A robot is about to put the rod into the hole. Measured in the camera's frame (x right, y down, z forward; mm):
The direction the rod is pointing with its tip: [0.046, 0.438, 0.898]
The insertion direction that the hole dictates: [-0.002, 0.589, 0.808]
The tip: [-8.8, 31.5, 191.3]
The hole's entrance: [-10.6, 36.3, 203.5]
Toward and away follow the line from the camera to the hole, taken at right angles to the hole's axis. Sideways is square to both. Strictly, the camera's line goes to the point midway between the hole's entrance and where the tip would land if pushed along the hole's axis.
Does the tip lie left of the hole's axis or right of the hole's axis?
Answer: right
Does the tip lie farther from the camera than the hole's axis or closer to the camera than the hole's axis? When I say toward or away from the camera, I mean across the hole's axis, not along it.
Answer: closer
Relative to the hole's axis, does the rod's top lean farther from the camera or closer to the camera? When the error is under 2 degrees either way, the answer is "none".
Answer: closer
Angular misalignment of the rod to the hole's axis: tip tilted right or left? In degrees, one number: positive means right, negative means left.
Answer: 4
